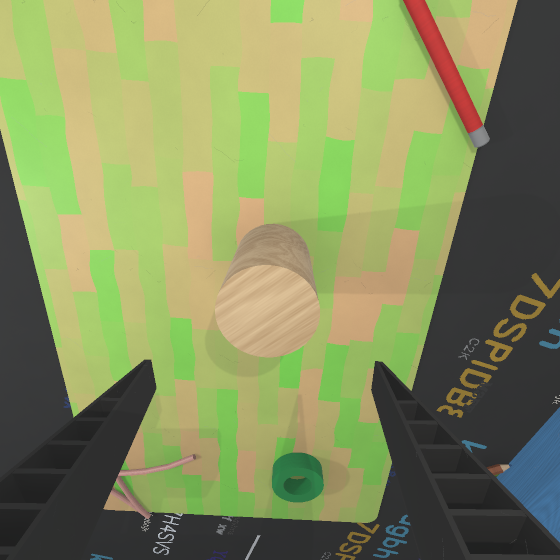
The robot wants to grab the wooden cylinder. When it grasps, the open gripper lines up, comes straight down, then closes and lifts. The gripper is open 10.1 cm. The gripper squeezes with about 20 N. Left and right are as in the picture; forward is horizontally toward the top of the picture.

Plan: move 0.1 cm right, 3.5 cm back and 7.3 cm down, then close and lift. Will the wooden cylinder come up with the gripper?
No.

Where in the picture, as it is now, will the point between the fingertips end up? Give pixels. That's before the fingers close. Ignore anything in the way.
[271, 346]

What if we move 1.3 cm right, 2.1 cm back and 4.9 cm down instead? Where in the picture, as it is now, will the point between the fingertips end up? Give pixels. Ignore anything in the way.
[289, 350]

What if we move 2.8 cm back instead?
[264, 419]

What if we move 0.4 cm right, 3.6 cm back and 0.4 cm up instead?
[272, 439]

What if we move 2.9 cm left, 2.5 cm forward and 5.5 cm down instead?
[218, 277]

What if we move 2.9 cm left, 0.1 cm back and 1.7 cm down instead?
[207, 352]

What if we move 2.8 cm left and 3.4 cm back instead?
[208, 429]

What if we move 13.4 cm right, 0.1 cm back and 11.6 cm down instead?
[445, 278]

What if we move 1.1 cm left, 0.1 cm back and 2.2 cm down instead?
[245, 347]
